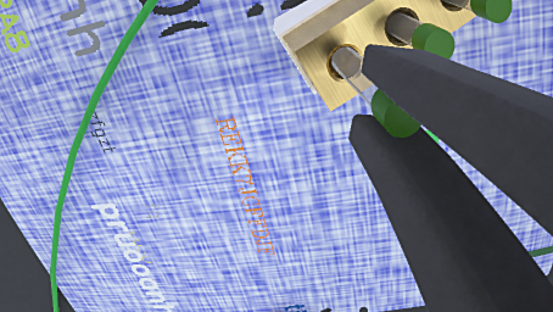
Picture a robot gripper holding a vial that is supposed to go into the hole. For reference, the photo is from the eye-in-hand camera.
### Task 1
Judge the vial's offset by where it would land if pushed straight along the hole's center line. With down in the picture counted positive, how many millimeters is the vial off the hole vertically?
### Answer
-3 mm
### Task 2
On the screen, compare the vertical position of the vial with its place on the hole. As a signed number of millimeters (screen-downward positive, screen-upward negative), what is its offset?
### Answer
-3 mm
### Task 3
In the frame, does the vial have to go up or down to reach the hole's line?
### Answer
It has to go down in the frame.
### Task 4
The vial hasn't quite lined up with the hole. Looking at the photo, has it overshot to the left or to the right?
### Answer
It has overshot to the left.
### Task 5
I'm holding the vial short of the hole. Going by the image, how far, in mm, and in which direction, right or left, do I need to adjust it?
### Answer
3 mm, right
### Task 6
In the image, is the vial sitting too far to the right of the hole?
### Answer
No
